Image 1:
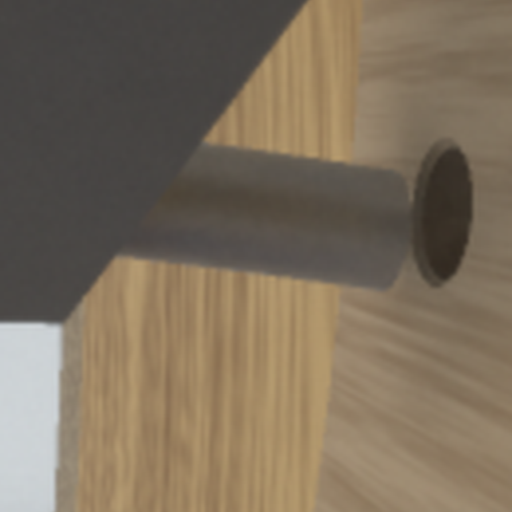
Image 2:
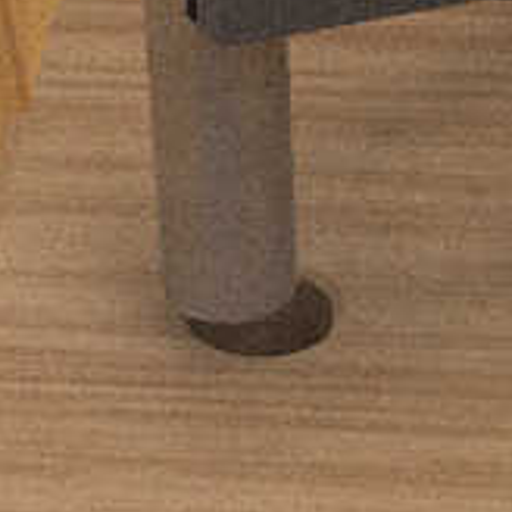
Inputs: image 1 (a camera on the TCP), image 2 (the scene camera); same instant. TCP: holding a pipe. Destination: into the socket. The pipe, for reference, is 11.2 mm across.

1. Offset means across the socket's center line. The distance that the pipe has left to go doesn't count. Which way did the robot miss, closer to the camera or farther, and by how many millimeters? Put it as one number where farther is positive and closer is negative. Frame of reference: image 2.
-2.1 mm
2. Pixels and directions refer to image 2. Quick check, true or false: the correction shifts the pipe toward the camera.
False
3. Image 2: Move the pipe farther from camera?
Yes
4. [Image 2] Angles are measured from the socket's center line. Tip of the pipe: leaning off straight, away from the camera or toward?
Toward
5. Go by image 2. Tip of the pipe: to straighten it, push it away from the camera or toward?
Away
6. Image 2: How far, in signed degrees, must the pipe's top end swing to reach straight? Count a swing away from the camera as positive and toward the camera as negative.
-2°
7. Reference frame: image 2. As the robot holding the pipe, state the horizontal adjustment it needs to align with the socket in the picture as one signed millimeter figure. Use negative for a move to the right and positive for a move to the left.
-2.7 mm
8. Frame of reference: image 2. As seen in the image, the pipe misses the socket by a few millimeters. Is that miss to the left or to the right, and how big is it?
To the left, 2.7 mm
